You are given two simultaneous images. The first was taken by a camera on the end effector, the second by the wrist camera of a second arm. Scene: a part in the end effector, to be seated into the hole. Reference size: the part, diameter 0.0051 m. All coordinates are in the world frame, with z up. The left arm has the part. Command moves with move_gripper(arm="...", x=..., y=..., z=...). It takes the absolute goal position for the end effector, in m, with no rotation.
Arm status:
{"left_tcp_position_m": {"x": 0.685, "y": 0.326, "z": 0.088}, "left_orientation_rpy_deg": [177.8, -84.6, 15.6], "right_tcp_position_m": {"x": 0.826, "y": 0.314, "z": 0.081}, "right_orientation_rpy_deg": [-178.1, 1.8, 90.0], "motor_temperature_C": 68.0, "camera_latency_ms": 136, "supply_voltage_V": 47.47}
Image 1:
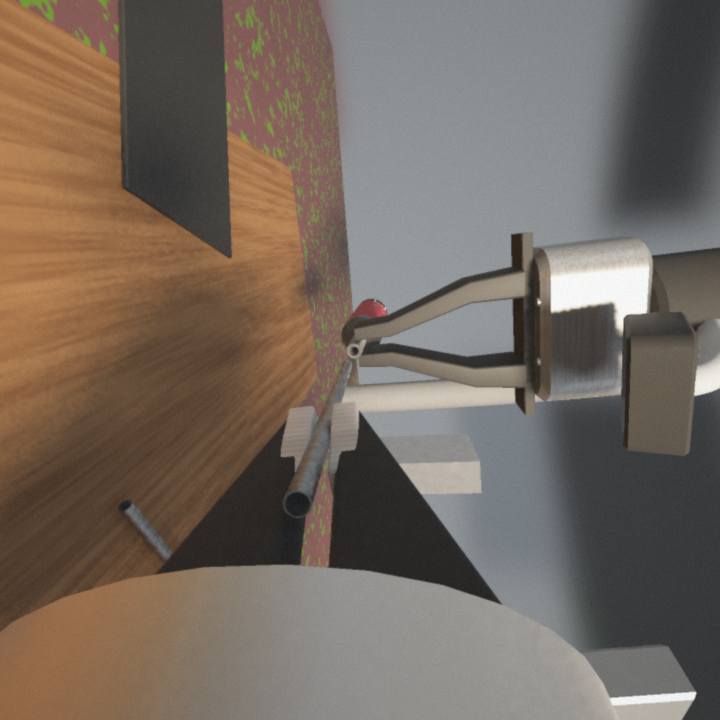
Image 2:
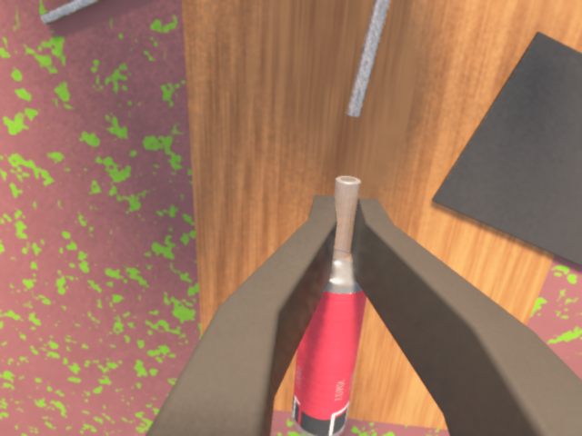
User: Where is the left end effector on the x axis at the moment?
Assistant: 0.685

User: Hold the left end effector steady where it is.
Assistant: move_gripper(arm="left", x=0.685, y=0.326, z=0.088)

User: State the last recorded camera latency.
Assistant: 136 ms
